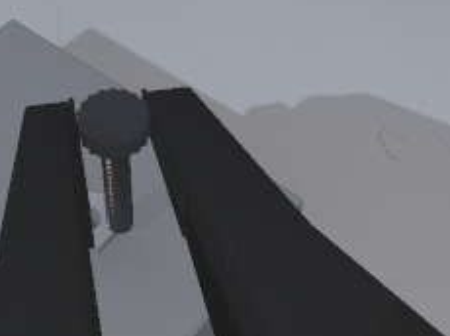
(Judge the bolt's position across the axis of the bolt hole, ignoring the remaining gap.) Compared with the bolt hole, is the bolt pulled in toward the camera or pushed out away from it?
Pulled in
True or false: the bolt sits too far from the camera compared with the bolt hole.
False
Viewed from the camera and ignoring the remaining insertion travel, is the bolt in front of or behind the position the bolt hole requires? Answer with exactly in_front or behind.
in_front
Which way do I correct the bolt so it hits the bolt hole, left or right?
left
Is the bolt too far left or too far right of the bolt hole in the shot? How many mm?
Right, 4.9 mm
